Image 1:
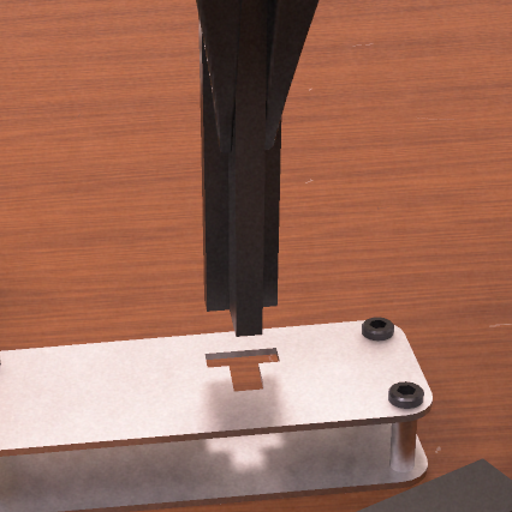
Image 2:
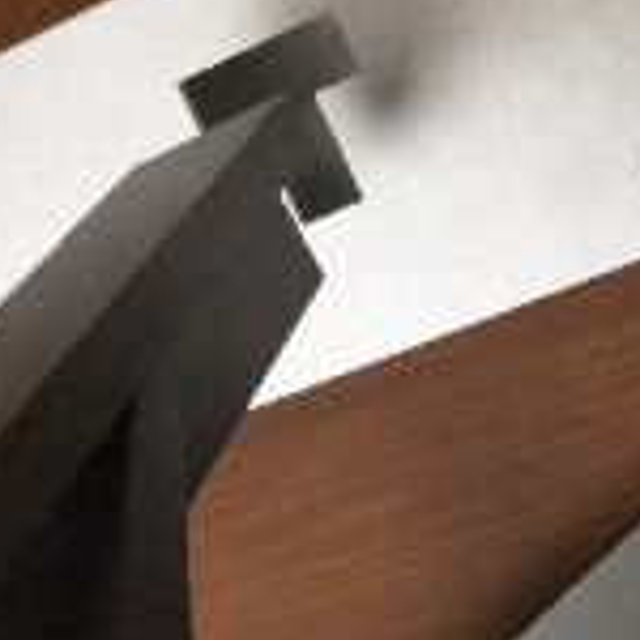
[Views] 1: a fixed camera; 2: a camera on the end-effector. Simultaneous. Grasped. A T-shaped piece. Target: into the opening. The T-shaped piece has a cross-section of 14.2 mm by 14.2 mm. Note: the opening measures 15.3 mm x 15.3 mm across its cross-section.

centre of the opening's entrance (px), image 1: [244, 369]
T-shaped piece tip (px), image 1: [244, 315]
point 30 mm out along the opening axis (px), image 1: [241, 240]
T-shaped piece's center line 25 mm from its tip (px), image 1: [244, 204]
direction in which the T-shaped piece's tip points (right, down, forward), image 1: [0.04, 0.81, 0.58]
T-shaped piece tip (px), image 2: [254, 211]
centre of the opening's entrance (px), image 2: [293, 131]
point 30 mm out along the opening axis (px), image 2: [172, 241]
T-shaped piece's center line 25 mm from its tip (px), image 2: [158, 339]
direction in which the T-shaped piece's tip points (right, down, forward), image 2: [0.19, -0.47, 0.86]
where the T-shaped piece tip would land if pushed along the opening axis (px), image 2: [305, 160]
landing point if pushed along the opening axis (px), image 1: [245, 376]
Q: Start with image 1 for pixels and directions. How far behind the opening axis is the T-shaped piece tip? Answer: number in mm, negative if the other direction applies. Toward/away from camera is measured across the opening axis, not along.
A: -3
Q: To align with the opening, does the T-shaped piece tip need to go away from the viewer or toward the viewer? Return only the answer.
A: away
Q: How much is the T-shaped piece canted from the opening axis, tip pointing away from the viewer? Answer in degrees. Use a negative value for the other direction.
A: 3
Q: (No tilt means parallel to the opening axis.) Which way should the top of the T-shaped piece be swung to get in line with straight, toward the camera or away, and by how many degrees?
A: Away from the camera, 3°
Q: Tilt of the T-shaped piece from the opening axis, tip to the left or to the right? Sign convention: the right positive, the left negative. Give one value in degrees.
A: -2
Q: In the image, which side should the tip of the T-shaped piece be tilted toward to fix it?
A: Right
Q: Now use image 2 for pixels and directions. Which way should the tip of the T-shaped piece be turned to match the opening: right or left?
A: Right
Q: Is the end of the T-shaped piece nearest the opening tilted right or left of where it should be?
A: left
